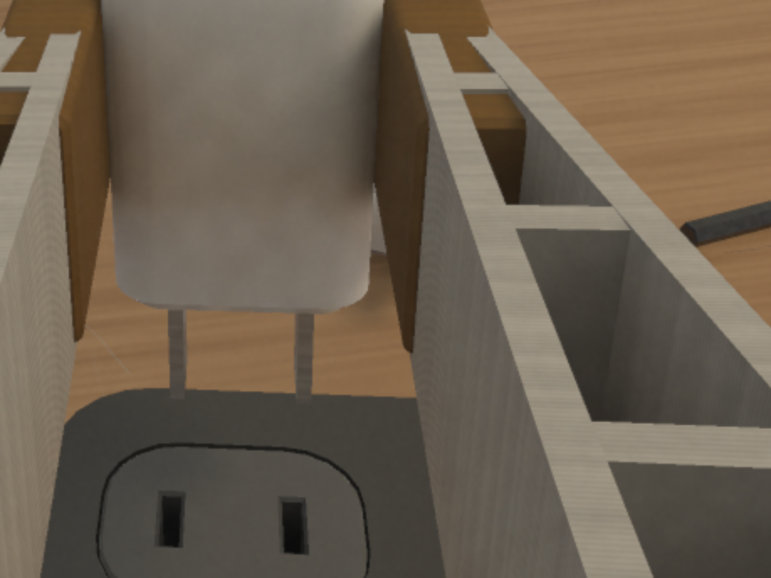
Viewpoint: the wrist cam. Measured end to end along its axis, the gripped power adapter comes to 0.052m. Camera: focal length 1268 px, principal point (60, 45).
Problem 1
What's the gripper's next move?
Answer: Shift the gripped power adapter 1.0 mm left and 6.1 mm closer to the camera. Then push it straight in.
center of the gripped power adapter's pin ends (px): (240, 383)
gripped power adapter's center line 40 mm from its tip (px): (240, 35)
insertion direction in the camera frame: [0.06, 0.90, 0.43]
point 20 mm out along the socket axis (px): (230, 369)
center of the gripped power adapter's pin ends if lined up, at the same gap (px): (230, 423)
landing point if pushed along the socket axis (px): (240, 478)
